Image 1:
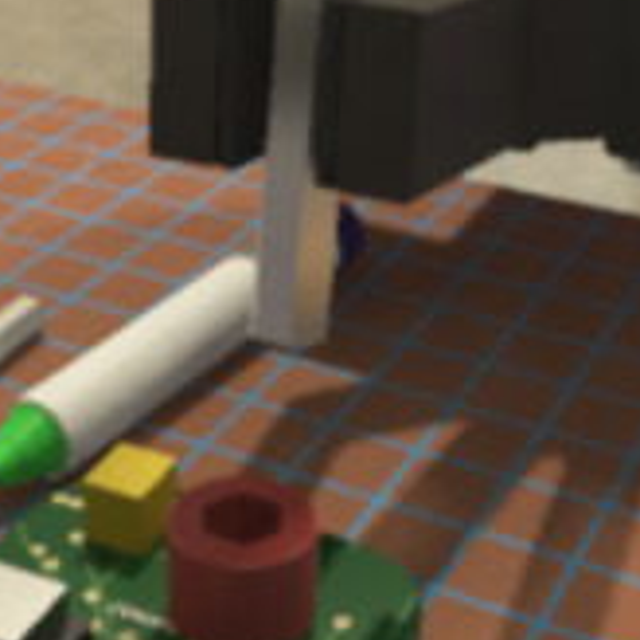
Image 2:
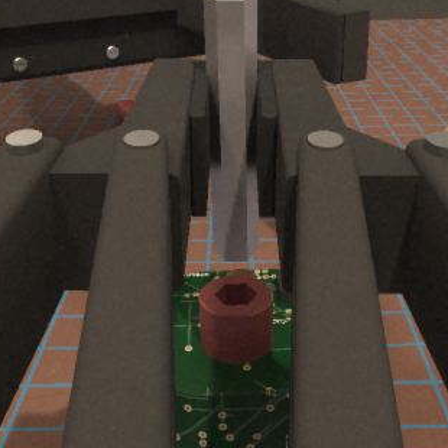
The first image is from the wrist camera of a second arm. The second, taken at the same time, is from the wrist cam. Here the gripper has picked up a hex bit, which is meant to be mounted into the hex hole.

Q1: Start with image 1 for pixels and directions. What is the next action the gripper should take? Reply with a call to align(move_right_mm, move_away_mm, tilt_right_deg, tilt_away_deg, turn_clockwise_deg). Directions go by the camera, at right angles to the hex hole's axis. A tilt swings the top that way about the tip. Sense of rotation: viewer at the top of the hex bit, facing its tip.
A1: align(-4.4, -9.5, -4, -7, -2)
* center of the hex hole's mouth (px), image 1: [242, 518]
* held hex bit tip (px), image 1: [287, 335]
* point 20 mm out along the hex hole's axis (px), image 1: [243, 350]
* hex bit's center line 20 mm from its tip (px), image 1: [303, 150]
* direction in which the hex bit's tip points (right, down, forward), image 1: [-0.07, 0.95, 0.31]
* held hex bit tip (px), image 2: [236, 250]
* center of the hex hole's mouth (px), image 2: [235, 294]
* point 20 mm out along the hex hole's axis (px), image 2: [233, 209]
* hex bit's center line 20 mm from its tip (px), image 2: [233, 161]
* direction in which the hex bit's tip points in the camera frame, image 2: [0.03, 0.90, 0.43]
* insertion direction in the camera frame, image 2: [0.03, 0.96, 0.29]
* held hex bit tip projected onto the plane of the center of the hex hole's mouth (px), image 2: [237, 323]
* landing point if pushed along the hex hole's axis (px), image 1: [284, 466]
